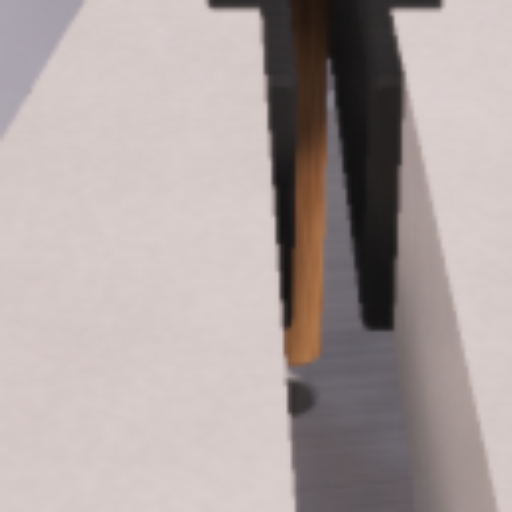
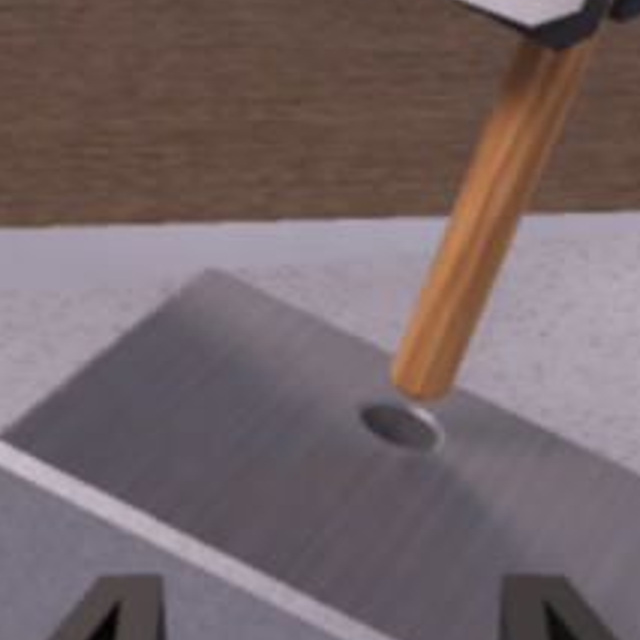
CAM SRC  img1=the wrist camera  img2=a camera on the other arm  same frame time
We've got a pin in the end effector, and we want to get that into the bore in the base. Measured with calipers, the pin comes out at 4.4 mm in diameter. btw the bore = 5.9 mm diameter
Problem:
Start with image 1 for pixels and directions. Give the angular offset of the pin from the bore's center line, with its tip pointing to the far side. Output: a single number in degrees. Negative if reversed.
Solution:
0
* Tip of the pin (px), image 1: (294, 356)
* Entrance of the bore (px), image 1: (279, 394)
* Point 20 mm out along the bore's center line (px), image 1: (283, 192)
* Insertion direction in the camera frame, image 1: [0.00, 0.92, 0.40]
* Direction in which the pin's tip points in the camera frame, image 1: [0.00, 0.92, 0.40]
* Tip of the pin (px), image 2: (416, 389)
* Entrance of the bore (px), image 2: (402, 423)
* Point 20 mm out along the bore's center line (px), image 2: (502, 174)
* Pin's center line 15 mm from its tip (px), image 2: (493, 200)
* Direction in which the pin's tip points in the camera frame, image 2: [-0.32, 0.79, 0.53]
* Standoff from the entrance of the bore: 0.0036 m
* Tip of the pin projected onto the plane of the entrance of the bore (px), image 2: (398, 432)
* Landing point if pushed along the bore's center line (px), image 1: (294, 391)
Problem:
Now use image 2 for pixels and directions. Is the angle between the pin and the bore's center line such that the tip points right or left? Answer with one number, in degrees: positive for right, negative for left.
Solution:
0
